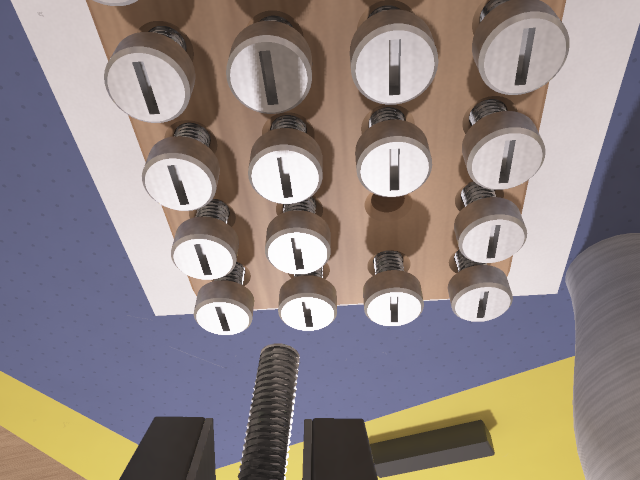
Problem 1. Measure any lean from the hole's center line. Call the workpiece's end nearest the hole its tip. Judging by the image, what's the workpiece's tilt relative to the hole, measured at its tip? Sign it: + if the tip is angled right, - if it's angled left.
4°
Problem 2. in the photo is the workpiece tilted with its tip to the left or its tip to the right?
right
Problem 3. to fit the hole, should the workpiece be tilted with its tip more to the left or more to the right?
left
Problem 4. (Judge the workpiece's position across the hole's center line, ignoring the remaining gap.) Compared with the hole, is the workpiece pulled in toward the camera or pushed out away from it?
Pushed out
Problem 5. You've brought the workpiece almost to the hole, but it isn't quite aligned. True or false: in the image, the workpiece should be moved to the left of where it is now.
False
